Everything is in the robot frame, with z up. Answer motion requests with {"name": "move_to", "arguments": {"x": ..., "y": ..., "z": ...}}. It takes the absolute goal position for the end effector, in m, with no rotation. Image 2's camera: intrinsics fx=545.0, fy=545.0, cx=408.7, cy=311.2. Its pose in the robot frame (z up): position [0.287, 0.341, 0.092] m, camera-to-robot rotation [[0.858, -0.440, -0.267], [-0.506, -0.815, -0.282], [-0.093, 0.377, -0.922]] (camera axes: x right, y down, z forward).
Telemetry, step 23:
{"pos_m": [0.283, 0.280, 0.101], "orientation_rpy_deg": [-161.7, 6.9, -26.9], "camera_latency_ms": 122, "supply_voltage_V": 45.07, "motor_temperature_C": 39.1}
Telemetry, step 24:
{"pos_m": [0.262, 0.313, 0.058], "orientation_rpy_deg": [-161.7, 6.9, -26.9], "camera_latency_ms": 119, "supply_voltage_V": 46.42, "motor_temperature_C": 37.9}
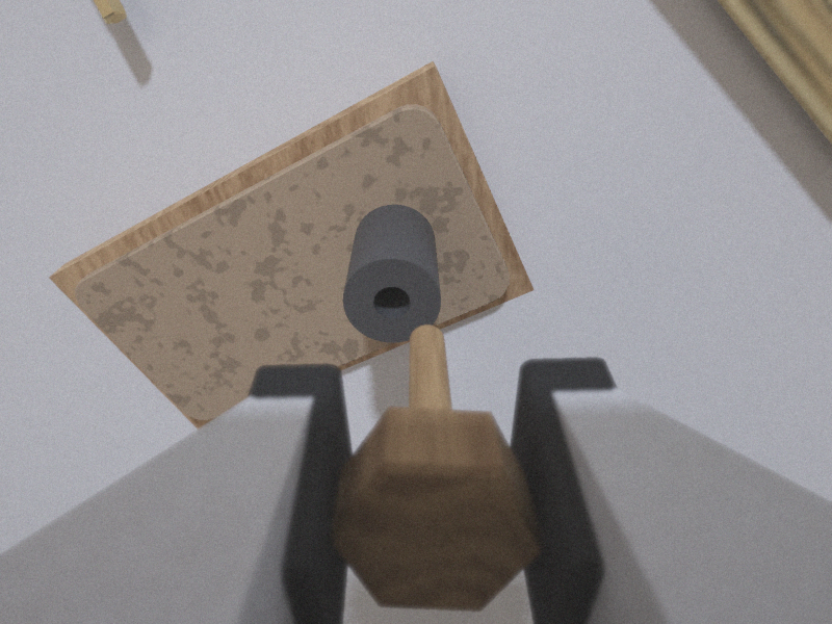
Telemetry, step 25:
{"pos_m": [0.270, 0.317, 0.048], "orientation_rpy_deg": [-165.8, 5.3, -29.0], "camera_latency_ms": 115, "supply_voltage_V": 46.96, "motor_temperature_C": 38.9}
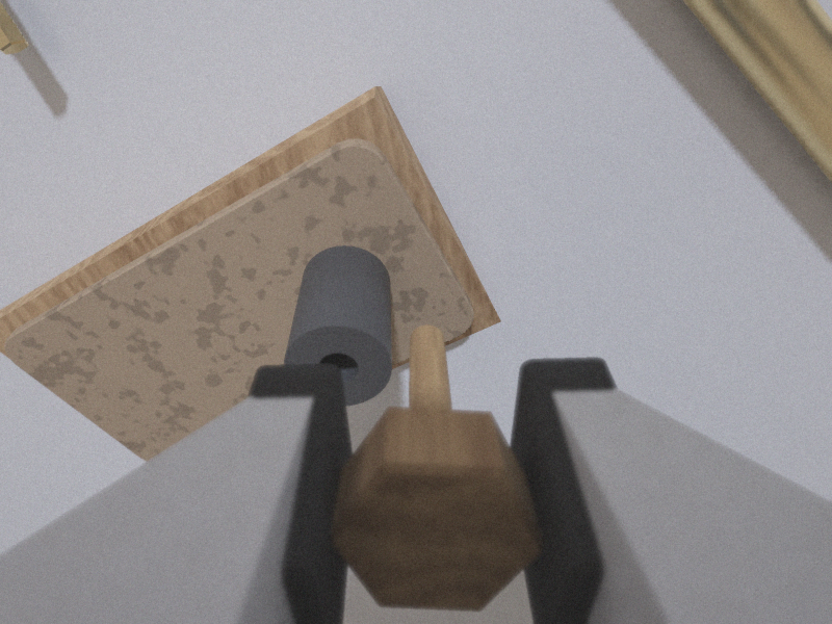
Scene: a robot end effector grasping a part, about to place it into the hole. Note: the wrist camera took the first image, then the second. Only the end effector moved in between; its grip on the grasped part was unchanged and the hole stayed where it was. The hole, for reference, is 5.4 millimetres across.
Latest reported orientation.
[-165.8, 5.3, -29.0]

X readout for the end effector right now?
0.270

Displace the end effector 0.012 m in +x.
{"name": "move_to", "arguments": {"x": 0.282, "y": 0.317, "z": 0.048}}
